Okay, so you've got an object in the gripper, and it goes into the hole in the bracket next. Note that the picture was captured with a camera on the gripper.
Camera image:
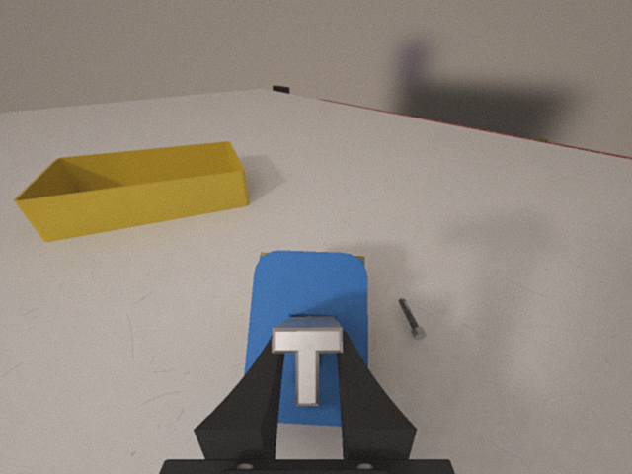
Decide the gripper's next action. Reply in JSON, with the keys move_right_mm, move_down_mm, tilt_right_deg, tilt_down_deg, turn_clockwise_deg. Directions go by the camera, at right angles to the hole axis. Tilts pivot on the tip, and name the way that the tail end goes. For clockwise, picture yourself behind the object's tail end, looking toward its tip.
{"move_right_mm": 0.2, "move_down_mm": 0.4, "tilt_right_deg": 0, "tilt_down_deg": 0, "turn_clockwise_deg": 3}
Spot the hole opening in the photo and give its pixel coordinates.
(312, 340)
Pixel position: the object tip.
(312, 339)
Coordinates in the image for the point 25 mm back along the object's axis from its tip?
(310, 347)
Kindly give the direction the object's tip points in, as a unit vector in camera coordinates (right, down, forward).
[0.01, 0.23, 0.97]
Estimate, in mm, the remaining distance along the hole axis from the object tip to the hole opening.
Hard to tell from nearly end-on: roughly 0 to 15 mm. A look from the side would help.
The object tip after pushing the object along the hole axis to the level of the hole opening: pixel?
(312, 339)
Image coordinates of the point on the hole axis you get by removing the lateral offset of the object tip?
(312, 340)
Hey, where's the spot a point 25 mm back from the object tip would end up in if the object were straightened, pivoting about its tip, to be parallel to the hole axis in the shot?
(310, 347)
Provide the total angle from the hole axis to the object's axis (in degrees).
0
